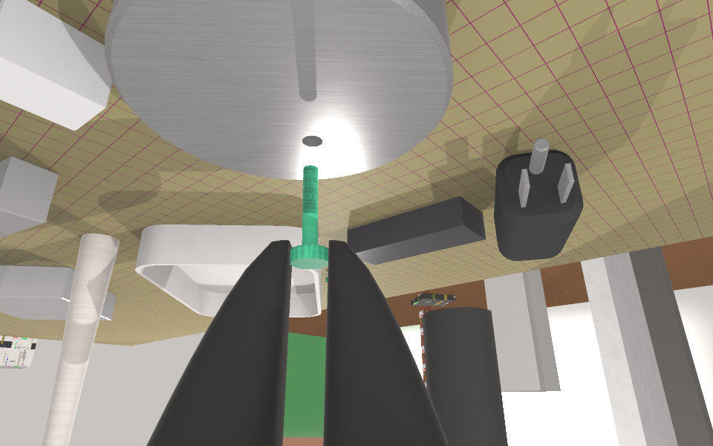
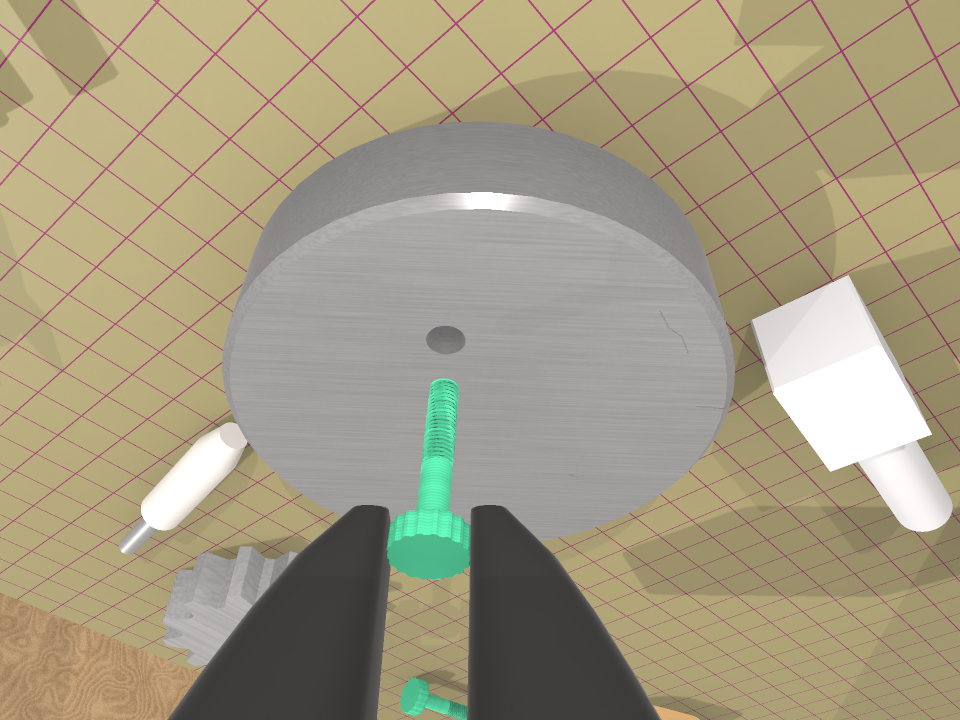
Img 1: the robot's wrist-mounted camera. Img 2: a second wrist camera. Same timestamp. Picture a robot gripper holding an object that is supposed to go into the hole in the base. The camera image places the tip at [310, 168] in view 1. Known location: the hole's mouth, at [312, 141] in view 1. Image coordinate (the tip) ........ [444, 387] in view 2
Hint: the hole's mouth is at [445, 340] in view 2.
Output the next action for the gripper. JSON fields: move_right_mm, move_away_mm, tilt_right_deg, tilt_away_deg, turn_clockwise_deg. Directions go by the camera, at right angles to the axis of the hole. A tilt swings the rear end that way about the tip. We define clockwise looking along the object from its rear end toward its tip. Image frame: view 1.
{"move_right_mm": 0.3, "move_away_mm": 0.5, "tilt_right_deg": -1, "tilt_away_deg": 0, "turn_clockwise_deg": 0}
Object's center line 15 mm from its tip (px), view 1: [310, 221]
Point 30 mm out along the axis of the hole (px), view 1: [309, 246]
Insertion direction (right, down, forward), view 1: [-0.01, -0.93, 0.38]
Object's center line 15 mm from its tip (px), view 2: [436, 478]
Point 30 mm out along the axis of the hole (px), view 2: [434, 520]
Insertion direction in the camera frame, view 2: [0.01, -0.70, 0.71]
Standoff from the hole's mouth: 8.6 mm
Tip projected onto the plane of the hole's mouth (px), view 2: [447, 342]
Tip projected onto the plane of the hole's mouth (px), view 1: [311, 140]

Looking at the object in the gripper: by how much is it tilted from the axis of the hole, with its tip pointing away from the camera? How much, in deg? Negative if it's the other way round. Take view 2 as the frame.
0
